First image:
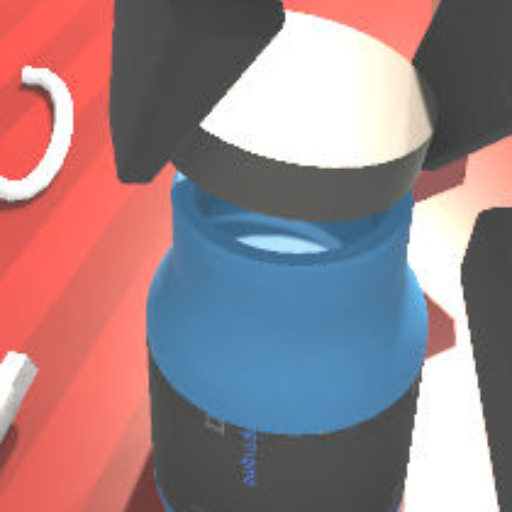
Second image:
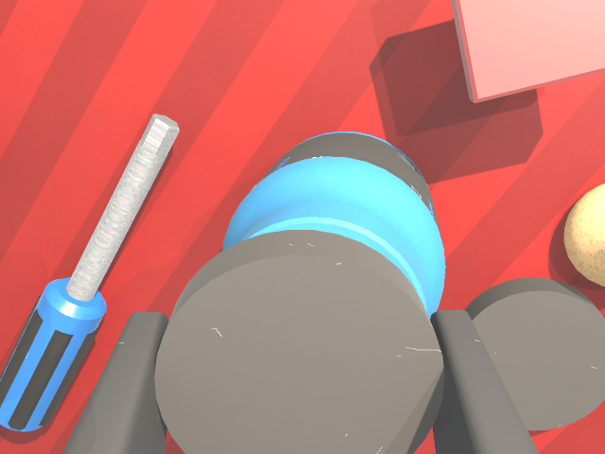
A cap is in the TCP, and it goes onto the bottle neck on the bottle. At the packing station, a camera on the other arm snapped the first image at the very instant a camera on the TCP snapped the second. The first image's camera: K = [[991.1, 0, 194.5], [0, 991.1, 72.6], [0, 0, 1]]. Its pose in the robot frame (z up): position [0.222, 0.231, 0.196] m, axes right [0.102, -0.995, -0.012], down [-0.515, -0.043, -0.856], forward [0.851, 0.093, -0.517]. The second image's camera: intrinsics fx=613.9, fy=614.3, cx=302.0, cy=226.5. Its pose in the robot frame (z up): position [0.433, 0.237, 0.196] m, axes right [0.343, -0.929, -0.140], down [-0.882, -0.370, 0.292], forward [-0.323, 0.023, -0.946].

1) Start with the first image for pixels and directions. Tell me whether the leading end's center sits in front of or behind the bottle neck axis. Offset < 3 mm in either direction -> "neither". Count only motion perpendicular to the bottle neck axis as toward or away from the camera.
neither

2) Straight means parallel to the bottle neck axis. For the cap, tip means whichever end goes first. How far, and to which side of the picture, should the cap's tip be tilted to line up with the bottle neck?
9° to the right

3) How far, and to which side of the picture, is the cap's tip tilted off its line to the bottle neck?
9° to the left
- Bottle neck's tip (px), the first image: [291, 186]
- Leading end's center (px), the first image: [284, 131]
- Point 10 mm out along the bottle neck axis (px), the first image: [293, 143]
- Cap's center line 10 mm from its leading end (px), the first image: [295, 86]
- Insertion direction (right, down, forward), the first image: [0.01, 0.86, 0.52]
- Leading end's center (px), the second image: [299, 351]
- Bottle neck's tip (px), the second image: [316, 323]
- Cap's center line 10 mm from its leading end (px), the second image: [299, 382]
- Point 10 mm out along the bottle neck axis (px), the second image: [310, 345]
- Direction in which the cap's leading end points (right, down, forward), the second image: [-0.01, -0.35, 0.94]
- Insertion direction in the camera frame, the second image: [0.14, -0.29, 0.95]
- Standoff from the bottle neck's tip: 12.9 mm
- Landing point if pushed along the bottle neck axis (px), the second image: [308, 322]
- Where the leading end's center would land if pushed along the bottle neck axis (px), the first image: [282, 187]
